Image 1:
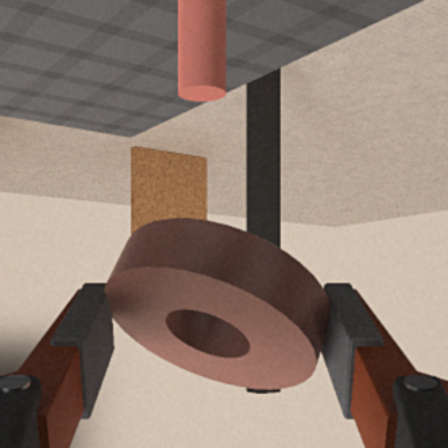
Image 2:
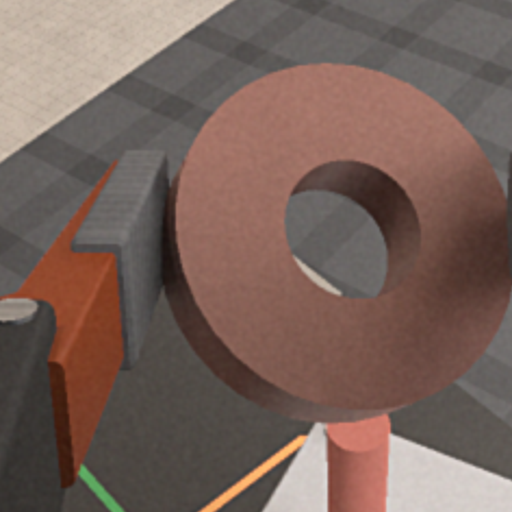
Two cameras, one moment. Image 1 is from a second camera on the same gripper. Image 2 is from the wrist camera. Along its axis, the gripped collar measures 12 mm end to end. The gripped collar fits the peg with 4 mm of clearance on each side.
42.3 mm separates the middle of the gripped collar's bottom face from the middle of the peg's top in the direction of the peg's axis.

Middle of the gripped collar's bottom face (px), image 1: x=225, y=288
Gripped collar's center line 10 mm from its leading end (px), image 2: x=349, y=232
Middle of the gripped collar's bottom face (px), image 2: x=324, y=254

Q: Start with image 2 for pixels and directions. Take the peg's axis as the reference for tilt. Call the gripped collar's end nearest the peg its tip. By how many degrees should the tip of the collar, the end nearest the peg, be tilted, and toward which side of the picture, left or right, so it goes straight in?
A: 19.4° to the right
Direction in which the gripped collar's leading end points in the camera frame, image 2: [-0.33, 0.32, 0.89]
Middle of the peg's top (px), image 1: x=202, y=93
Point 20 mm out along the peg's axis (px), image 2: x=360, y=345
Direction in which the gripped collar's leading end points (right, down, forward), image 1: [0.33, -0.83, 0.45]
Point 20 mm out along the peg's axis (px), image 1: x=202, y=185

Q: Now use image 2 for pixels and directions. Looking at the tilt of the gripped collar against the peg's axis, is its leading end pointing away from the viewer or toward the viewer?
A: Away

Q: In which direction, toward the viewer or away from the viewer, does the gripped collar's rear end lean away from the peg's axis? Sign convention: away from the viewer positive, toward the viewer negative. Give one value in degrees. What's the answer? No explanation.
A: -28.0
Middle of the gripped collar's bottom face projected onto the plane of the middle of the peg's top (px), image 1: x=225, y=89
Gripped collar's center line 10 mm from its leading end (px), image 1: x=210, y=327
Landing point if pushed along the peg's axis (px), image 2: x=327, y=439

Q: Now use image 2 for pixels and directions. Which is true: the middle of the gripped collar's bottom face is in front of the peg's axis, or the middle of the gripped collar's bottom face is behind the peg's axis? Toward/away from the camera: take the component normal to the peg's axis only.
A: In front

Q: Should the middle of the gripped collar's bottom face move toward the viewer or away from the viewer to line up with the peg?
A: Away
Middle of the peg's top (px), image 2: x=358, y=425
